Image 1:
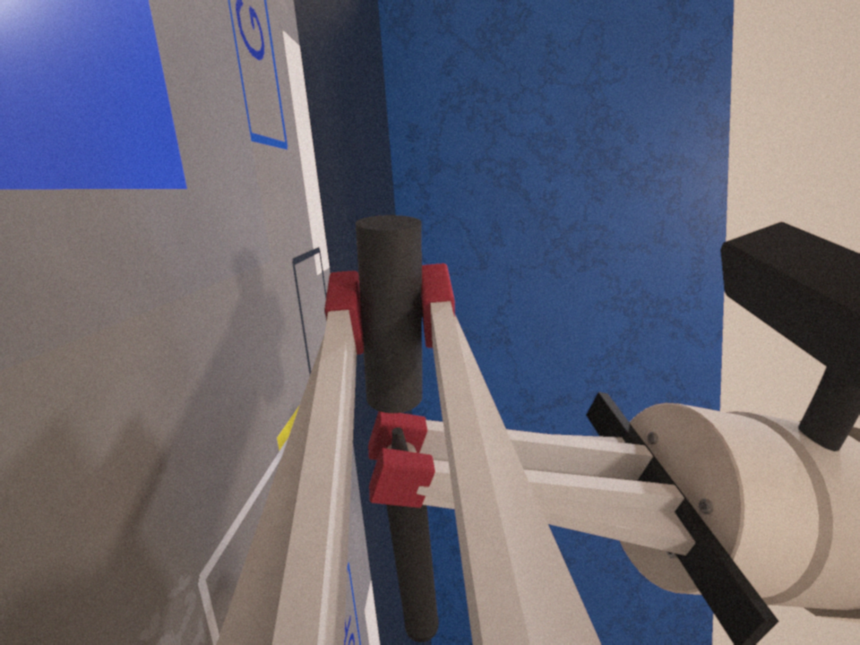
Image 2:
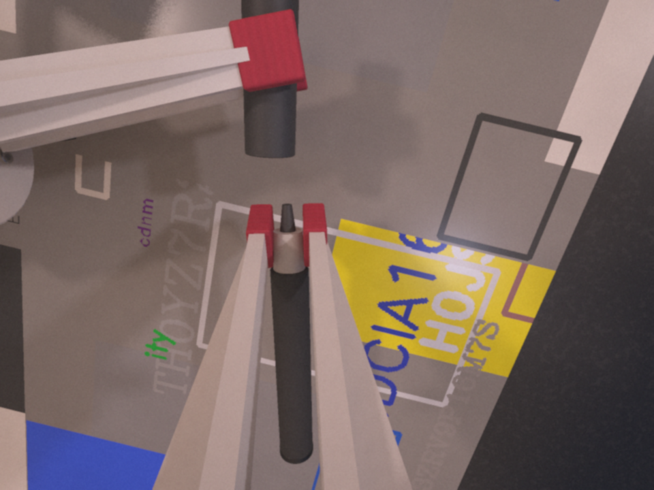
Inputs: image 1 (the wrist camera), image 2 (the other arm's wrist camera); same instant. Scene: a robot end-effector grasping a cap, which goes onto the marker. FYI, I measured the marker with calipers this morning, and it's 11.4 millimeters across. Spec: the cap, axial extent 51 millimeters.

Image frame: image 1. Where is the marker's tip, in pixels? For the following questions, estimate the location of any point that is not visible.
(397, 430)

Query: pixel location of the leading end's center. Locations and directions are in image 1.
(394, 397)

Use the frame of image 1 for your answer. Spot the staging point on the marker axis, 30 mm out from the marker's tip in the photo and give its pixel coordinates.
(387, 351)

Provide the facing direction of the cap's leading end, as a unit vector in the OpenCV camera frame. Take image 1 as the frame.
[0.00, 0.91, 0.42]

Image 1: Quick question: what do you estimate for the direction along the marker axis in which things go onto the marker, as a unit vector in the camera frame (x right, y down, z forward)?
[0.06, 0.87, 0.48]

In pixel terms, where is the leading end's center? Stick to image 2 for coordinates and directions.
(270, 154)

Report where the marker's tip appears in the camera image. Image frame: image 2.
(286, 204)

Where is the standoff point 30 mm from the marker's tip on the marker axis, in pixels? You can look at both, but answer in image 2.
(283, 111)

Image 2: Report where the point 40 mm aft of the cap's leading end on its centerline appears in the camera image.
(270, 12)

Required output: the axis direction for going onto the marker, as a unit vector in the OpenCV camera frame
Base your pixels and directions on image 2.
[0.01, 0.95, 0.30]

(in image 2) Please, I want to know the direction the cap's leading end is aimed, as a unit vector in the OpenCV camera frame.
[-0.06, 0.93, 0.37]

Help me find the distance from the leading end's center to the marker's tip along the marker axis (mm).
16.8 mm

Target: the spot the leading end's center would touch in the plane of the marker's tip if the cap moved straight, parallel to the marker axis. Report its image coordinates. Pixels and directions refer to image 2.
(272, 205)

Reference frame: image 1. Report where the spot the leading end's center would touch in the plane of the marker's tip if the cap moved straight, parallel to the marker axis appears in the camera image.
(399, 441)

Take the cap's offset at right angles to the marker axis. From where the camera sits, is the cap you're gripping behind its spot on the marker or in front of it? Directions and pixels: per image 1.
In front

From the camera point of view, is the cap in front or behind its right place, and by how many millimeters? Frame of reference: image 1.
In front, 4.8 mm

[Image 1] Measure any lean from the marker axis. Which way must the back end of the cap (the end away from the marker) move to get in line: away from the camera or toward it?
Toward it

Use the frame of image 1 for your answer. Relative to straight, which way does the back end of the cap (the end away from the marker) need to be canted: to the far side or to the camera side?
Camera side

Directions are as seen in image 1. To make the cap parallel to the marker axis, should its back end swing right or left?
Left

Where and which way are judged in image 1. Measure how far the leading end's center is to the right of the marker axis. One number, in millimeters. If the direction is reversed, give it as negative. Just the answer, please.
0.4

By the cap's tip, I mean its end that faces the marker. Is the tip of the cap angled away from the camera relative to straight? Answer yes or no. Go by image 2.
yes

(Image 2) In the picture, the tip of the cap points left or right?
left

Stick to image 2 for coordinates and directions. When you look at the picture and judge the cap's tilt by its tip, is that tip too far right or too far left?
The tip is too far left.
